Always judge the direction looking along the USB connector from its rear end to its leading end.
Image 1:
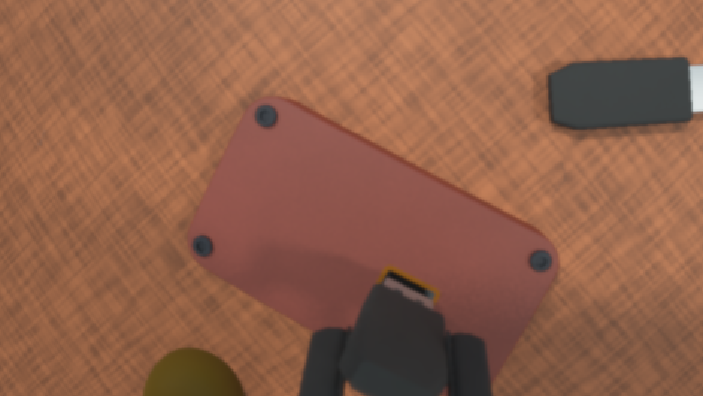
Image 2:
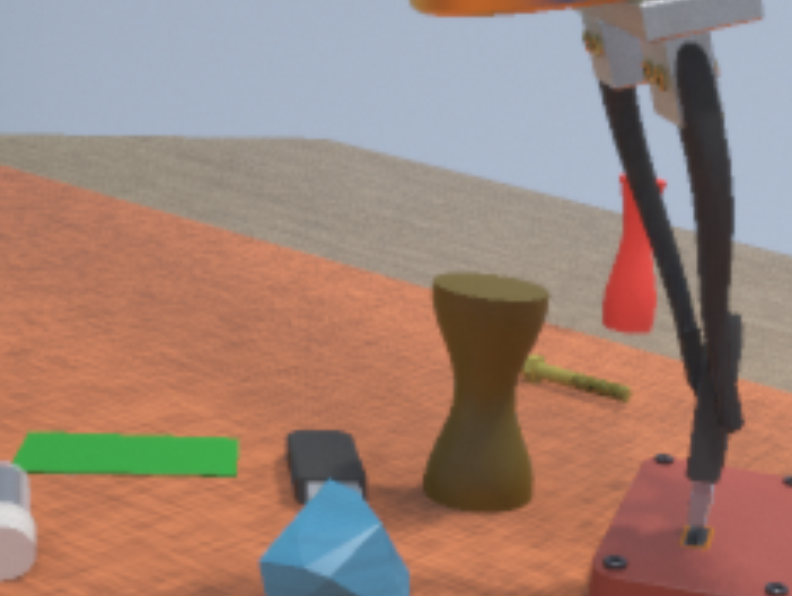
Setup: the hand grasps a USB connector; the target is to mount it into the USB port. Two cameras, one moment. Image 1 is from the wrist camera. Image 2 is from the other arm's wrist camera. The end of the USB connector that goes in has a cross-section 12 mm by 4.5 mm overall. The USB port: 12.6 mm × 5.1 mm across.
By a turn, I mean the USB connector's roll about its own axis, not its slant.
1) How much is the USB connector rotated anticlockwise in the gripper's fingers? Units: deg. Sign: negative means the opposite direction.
-25
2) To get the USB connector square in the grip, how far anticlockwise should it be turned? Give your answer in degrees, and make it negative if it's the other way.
+25
